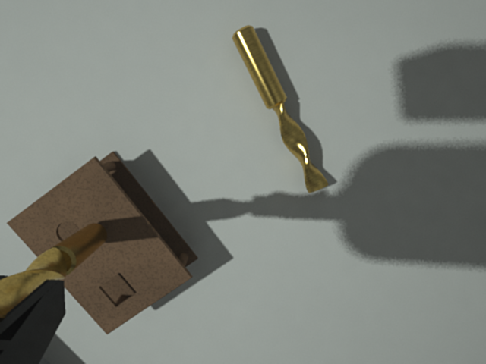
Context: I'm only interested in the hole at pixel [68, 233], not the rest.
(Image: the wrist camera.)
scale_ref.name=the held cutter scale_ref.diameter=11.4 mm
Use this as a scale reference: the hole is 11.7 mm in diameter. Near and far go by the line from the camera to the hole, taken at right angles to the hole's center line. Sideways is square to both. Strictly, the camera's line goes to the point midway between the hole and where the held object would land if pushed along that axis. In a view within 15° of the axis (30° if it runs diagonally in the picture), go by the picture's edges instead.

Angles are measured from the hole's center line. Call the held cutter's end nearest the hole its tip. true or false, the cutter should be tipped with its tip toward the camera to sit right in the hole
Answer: true

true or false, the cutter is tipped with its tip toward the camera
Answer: false

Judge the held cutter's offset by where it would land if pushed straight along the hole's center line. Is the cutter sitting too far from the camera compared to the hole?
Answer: No
